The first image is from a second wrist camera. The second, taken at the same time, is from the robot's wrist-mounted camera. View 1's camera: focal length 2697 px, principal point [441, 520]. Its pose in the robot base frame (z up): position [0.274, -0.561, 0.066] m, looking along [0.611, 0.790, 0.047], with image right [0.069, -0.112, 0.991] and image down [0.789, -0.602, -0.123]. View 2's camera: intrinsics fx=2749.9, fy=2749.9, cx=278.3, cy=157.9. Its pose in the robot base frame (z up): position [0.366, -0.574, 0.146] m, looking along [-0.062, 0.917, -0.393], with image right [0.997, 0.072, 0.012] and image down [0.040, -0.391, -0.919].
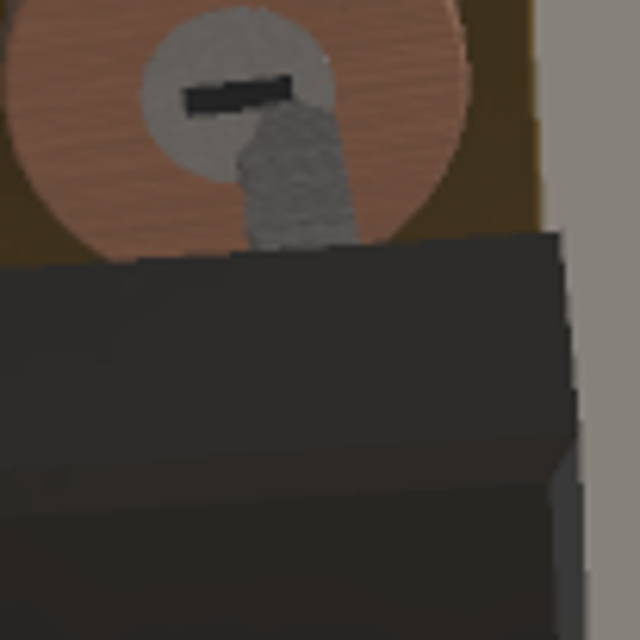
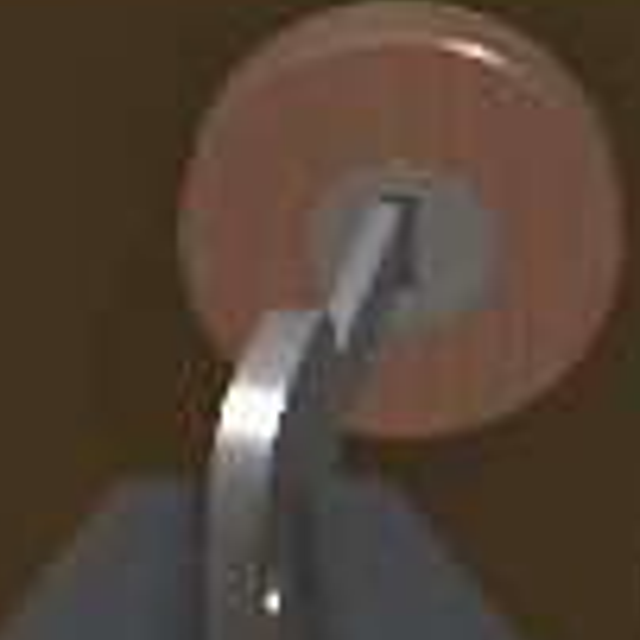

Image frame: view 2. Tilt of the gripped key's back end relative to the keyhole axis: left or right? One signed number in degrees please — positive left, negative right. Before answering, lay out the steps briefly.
Tip at [394, 233]
50 mm back along its center line: [231, 619]
If it were straight, that would be at [362, 630]
The difference has a component of 131.7 px left
At about 19.02 px/mm, that's 131.7 / 19.02 = 6.9 mm
Its back end leans asin(6.9 / 50) = 8° that way, so its tip points right
Answer: 8
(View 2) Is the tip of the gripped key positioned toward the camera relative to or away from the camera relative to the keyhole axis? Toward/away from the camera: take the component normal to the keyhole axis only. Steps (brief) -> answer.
View 2: tip at [394, 233], keyhole at [399, 245]
View 1: tip at [280, 116], keyhole at [238, 96]
Let g be the gap along the axis, d the offset away from view 2's camera, and s the offset to the right in view 2
s ≈ -0.4 mm
In view 2 it looks -0.8 mm out along the axis: 0.42 g + 0.91 d = -0.8
In view 1 it looks 1.6 mm out along the axis: 0.48 g - 0.02 d + 0.88 s = 1.6
Solving: g = 4.0 mm, d = -2.7 mm
Answer: Toward
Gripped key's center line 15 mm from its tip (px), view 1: [292, 204]
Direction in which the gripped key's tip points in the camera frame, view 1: [-0.10, -0.49, 0.87]
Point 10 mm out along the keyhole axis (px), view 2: [394, 307]
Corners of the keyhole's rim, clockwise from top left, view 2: [384, 196], [417, 197], [413, 293], [381, 291]
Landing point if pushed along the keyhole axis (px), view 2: [396, 210]
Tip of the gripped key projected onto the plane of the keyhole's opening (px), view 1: [276, 88]
